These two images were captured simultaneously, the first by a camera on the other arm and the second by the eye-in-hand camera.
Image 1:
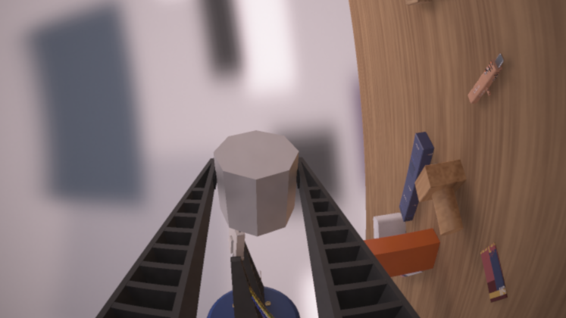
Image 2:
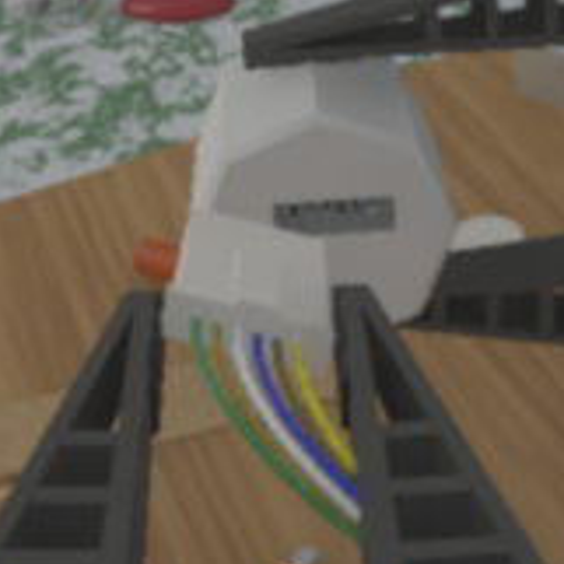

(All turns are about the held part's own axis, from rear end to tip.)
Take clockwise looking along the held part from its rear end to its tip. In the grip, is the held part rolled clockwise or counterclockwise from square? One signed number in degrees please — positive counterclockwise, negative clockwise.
-17
